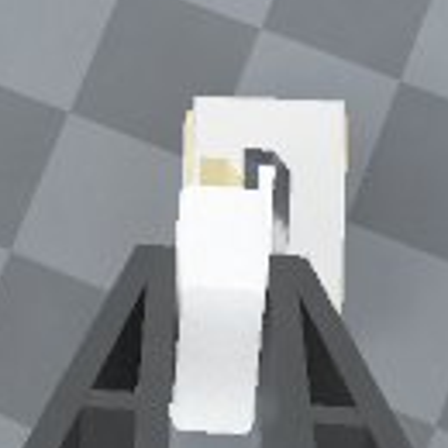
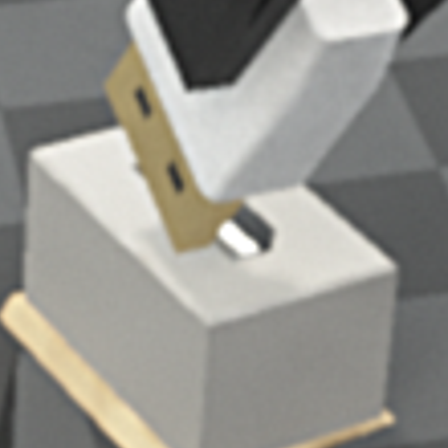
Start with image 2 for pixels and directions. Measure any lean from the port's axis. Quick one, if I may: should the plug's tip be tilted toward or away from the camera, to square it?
Toward
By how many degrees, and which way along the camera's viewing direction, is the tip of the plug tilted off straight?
25° away from the camera
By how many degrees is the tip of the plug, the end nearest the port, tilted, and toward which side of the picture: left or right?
19° to the left
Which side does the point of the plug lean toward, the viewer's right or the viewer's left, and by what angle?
The viewer's left, 19°
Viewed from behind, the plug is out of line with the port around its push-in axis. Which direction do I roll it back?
Counterclockwise
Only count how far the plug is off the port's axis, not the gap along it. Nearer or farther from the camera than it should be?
nearer
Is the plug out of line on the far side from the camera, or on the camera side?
On the camera side, 3.6 mm.
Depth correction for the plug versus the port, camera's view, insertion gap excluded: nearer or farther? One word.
farther
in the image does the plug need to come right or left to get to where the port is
right
